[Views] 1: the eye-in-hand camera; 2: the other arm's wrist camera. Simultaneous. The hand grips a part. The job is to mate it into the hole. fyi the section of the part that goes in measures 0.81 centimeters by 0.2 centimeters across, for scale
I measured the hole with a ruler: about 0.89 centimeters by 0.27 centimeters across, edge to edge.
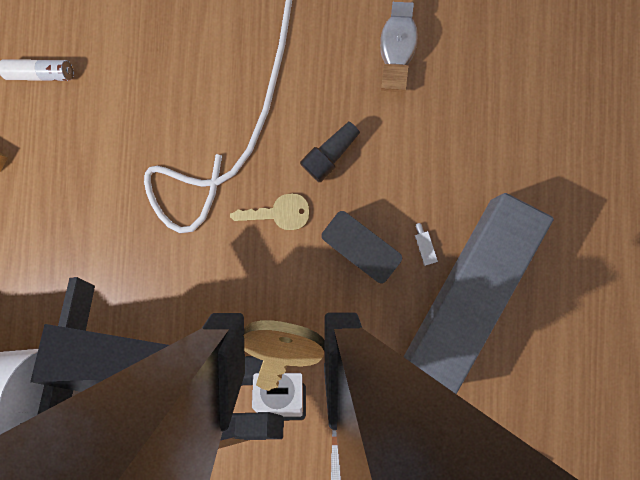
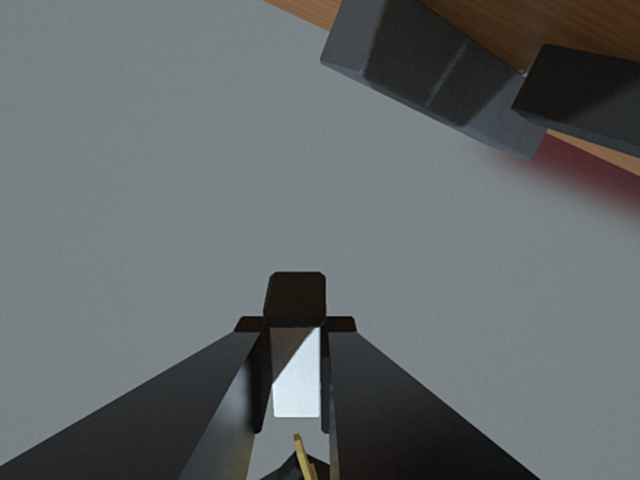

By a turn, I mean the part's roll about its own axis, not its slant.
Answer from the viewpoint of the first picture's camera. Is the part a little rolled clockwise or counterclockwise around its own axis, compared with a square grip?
Clockwise
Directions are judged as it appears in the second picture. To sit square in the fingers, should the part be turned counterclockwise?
No
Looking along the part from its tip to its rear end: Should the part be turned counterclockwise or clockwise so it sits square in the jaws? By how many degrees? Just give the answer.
9° clockwise
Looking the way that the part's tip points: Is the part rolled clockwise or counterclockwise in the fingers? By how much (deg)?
9° clockwise
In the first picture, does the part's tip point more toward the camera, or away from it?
Away
